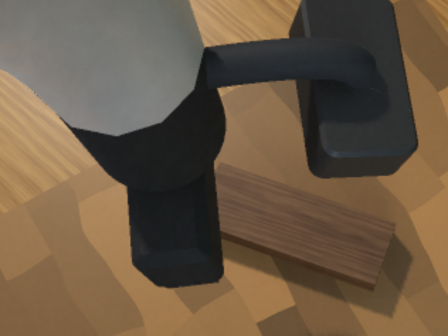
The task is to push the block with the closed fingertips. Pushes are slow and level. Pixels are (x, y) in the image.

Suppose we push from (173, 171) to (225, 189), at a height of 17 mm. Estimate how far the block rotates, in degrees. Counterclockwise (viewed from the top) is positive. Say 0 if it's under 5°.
0
